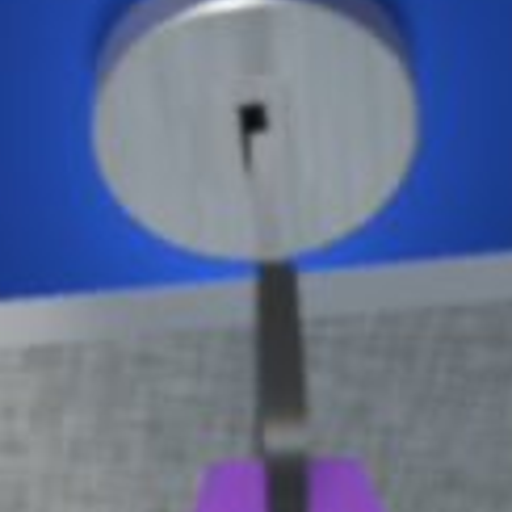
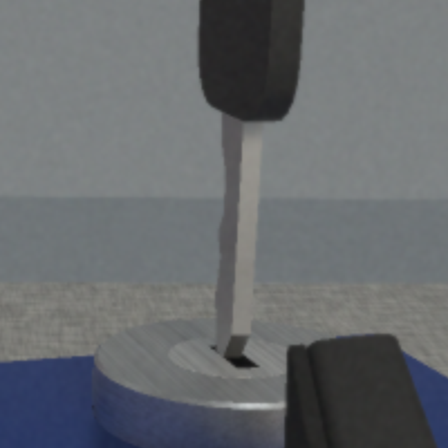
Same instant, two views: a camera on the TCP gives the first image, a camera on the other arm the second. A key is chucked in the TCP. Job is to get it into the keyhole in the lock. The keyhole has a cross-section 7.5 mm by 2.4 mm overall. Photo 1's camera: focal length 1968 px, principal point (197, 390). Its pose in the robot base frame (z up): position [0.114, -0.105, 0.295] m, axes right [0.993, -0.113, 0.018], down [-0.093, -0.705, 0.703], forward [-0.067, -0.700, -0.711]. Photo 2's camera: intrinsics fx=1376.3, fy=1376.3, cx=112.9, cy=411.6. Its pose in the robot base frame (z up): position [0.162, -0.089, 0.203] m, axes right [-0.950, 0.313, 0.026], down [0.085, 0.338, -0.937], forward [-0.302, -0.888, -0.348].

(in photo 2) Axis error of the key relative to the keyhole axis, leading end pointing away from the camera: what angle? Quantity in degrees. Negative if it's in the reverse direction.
-1

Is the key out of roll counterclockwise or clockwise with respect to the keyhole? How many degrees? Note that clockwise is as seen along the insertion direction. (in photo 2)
6° clockwise

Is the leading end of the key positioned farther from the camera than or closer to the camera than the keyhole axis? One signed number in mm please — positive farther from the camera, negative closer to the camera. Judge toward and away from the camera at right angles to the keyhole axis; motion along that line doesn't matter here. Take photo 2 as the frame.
0
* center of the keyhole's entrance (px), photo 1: (255, 138)
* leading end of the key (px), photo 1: (260, 143)
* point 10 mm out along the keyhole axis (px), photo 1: (260, 214)
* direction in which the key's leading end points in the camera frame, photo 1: [-0.02, -0.71, 0.70]
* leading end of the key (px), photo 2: (228, 354)
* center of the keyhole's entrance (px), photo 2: (233, 356)
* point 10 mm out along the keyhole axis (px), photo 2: (239, 258)
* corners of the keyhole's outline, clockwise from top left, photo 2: (208, 346), (230, 344), (260, 367), (237, 369)
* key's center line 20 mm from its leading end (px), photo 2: (239, 151)
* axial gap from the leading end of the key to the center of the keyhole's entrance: 0 mm
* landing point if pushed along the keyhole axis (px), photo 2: (228, 355)
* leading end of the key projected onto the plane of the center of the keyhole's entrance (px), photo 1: (260, 142)
